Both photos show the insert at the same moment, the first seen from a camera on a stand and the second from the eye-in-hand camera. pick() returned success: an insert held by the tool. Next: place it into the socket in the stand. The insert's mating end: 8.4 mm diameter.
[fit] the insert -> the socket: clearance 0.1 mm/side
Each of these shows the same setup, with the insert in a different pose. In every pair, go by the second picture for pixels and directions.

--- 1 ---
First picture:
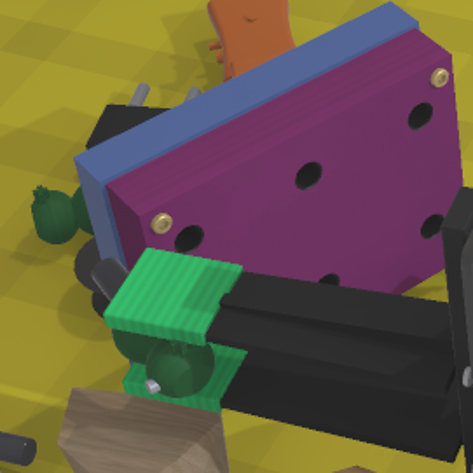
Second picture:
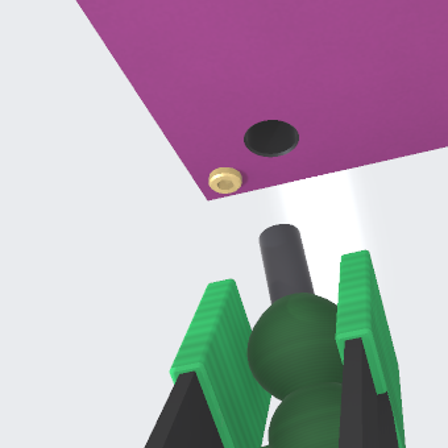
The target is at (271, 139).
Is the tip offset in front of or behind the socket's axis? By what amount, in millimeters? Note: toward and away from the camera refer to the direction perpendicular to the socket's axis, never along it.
behind, 26.9 mm
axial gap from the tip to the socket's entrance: 1.7 mm

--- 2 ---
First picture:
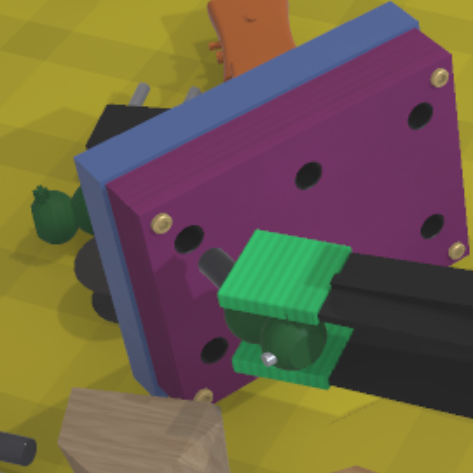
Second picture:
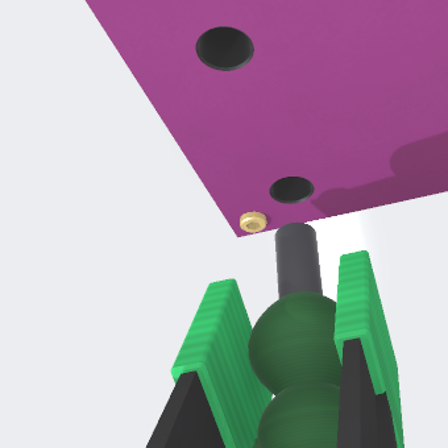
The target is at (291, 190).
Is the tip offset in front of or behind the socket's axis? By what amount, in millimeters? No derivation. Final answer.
0.0 mm
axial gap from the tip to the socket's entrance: 11.2 mm

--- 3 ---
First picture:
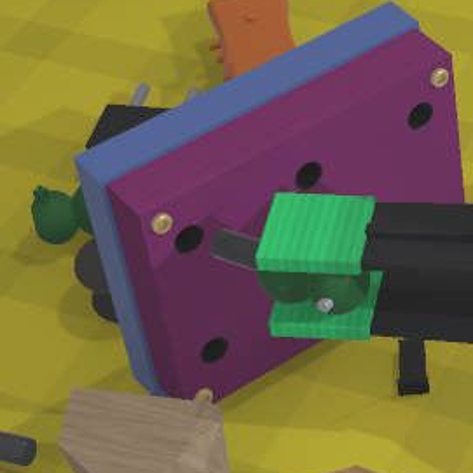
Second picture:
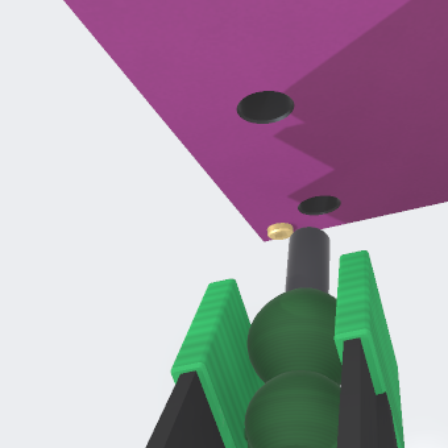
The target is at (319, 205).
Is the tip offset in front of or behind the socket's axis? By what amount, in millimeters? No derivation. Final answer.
in front, 4.0 mm
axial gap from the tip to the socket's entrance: 9.4 mm

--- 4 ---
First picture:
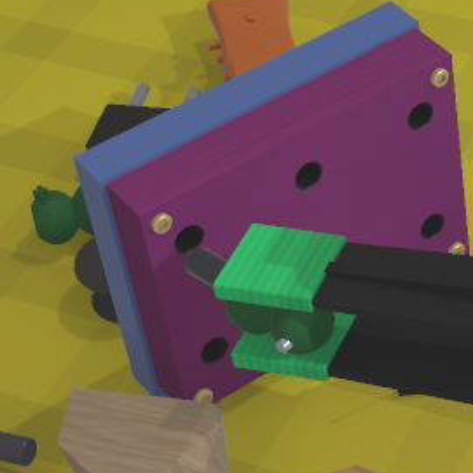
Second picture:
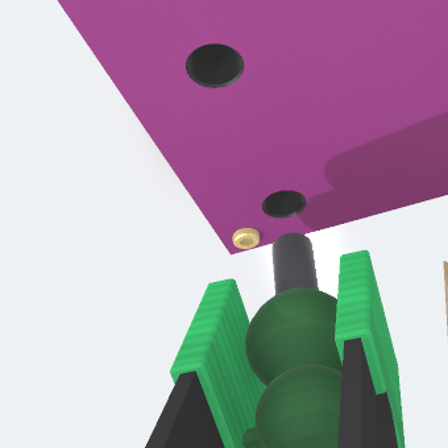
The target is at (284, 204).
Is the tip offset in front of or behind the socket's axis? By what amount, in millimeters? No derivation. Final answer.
behind, 3.2 mm
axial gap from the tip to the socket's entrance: 8.8 mm

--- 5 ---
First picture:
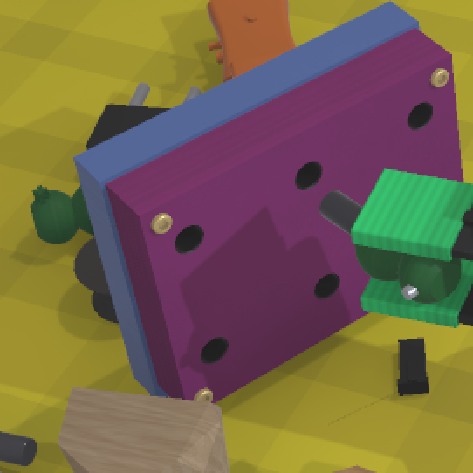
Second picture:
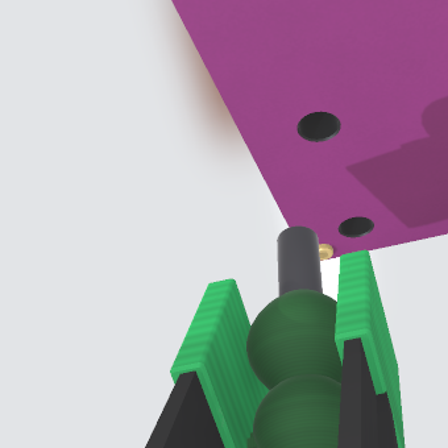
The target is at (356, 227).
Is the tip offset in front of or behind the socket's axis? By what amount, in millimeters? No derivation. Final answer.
in front, 31.6 mm
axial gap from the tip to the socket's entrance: 22.4 mm
